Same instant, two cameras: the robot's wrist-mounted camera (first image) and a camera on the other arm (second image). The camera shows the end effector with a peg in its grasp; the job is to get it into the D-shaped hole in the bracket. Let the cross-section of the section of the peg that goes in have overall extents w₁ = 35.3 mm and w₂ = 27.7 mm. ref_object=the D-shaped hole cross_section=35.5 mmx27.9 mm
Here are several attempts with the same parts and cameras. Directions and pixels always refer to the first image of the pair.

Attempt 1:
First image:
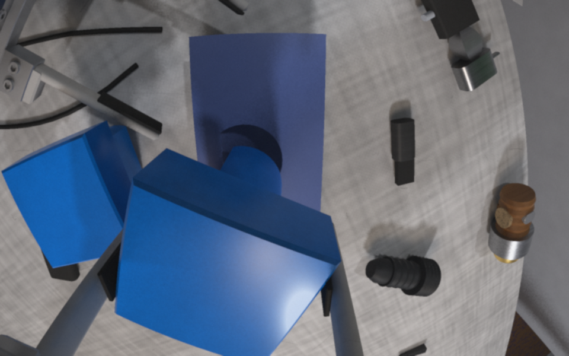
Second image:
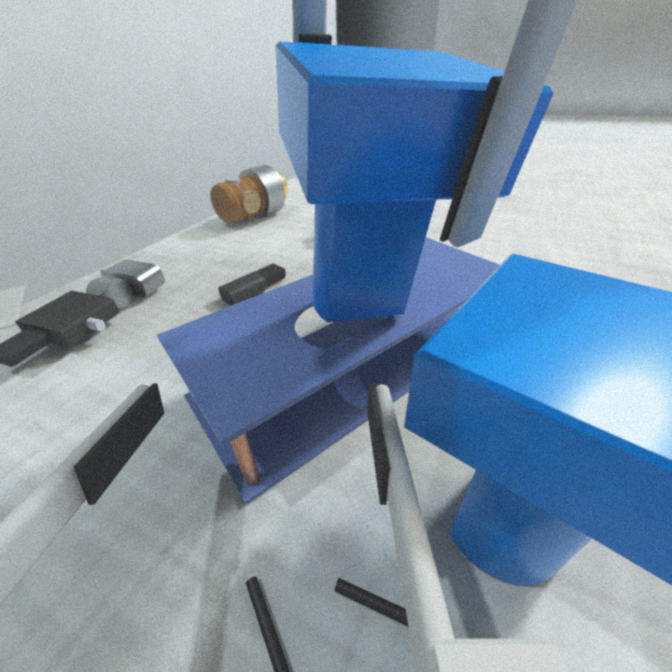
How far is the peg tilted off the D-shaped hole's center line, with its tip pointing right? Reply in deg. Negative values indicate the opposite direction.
9
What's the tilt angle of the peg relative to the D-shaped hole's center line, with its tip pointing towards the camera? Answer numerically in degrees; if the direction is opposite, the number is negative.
0
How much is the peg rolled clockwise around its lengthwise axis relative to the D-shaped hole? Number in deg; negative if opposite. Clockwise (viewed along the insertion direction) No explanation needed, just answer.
25
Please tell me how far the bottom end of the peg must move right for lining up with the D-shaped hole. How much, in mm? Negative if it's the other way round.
1.1
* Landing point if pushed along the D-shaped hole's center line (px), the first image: (243, 178)

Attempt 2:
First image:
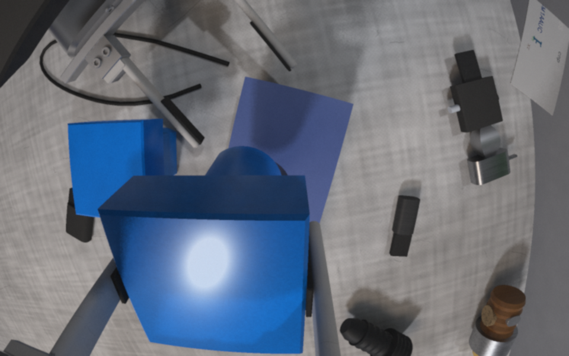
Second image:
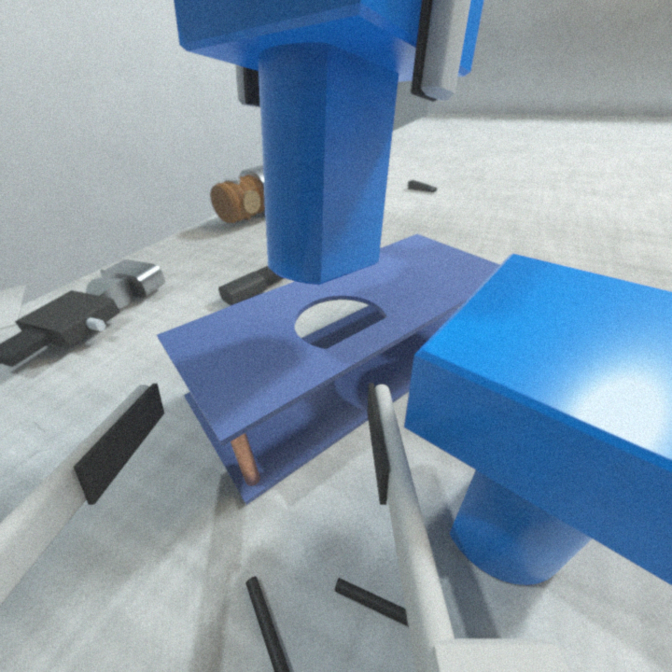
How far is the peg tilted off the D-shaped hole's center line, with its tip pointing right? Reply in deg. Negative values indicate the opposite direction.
-3
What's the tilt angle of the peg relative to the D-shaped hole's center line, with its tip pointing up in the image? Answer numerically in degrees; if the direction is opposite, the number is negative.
11
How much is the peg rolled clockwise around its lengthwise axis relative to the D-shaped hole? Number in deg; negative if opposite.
-14
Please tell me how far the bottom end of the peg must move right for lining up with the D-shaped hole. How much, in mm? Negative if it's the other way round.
2.9
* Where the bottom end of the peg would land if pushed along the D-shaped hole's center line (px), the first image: (253, 171)
